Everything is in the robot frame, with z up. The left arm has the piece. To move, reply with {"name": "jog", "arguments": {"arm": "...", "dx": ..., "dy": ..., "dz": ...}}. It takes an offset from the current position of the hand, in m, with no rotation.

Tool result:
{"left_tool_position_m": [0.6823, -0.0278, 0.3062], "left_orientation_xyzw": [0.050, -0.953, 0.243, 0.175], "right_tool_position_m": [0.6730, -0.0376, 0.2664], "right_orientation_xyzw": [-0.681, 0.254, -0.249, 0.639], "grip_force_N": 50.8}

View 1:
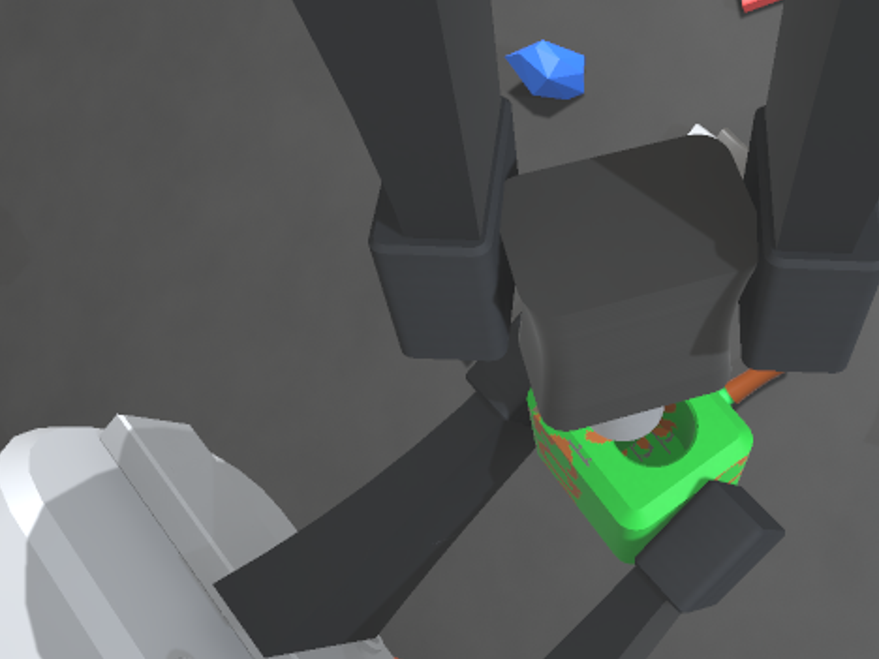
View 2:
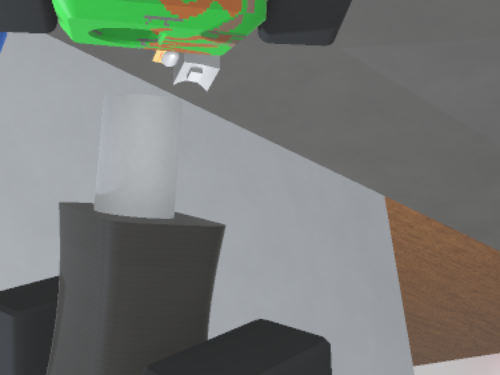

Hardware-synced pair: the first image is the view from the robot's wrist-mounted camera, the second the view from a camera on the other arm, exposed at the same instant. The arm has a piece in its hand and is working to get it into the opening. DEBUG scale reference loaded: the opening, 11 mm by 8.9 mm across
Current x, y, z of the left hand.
[0.6823, -0.0278, 0.3062]
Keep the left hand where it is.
{"name": "jog", "arguments": {"arm": "left", "dx": 0.0000, "dy": 0.0000, "dz": 0.0000}}
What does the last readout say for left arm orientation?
[0.050, -0.953, 0.243, 0.175]
